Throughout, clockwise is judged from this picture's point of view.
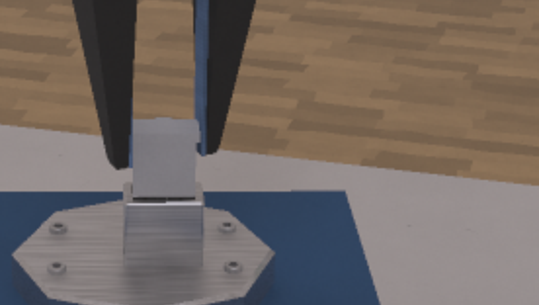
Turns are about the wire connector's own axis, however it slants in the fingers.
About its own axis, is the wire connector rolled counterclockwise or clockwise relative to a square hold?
Clockwise
